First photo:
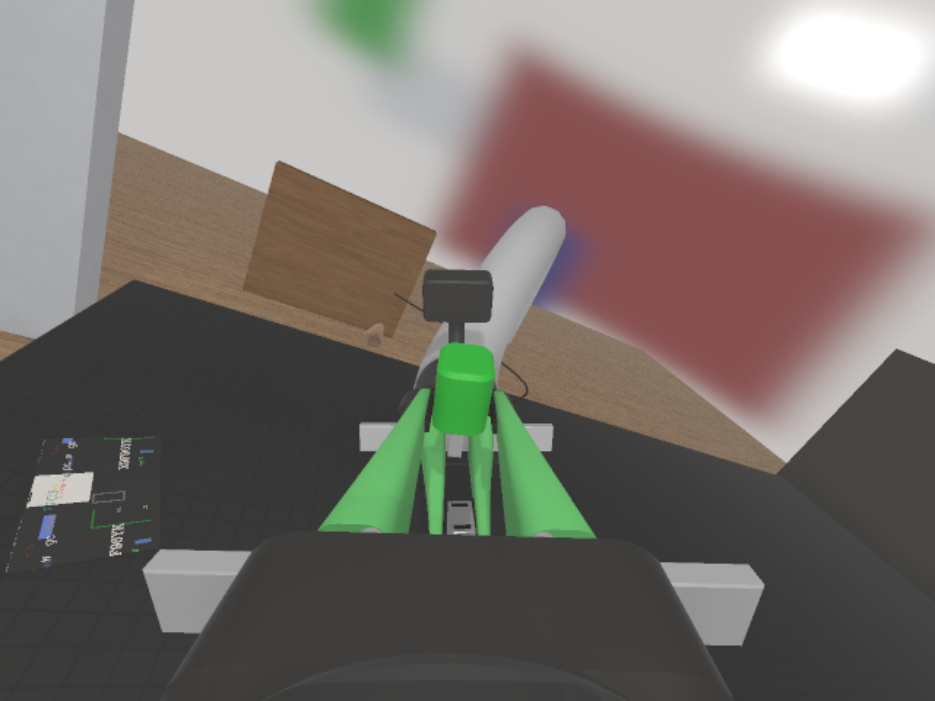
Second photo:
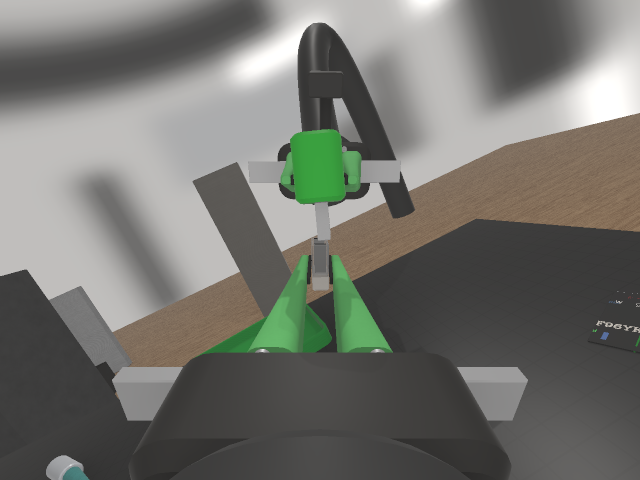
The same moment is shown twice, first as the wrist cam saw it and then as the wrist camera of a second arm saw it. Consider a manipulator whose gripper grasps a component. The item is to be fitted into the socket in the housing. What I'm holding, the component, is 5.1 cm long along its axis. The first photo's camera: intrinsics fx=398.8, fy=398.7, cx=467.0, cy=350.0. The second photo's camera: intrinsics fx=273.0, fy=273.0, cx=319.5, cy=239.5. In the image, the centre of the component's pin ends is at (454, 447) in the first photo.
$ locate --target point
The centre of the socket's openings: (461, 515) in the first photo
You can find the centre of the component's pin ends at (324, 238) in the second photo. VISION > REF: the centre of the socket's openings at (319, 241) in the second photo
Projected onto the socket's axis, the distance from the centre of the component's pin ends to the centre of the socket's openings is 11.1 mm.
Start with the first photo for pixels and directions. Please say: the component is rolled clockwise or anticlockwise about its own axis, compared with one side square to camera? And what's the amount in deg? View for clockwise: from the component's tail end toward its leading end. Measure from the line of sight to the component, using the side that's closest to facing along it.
3.2° anticlockwise
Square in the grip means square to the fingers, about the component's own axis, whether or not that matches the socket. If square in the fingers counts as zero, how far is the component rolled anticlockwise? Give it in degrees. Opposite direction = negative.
-0.4
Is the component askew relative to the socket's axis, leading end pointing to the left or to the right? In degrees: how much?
5.0° left
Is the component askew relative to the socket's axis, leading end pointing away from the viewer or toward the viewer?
Away
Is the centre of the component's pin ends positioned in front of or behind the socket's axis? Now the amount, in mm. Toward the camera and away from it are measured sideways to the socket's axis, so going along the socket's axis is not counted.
33.8 mm behind
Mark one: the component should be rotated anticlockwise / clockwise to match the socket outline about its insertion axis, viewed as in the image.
anticlockwise
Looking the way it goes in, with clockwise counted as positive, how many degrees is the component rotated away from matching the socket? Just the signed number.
+5.4
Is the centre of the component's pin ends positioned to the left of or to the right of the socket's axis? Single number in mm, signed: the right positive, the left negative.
-3.8
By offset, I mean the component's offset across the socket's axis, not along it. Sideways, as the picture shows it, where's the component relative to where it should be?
Too far left
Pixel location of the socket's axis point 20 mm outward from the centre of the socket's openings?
(462, 475)
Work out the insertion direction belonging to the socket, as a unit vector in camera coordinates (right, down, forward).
[-0.03, 0.94, 0.34]
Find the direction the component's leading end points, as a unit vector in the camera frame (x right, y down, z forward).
[-0.12, 0.87, 0.49]
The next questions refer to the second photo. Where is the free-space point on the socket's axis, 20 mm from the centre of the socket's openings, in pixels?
(319, 210)
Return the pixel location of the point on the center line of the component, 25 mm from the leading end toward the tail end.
(320, 190)
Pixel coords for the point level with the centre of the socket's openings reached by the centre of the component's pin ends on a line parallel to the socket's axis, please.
(324, 259)
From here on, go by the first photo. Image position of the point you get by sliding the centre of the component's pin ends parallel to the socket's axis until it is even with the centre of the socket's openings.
(454, 466)
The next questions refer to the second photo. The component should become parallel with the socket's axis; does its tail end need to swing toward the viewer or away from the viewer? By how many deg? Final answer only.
9.7° toward
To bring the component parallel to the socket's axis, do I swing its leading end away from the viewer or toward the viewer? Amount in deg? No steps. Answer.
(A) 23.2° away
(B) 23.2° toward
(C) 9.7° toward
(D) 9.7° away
D
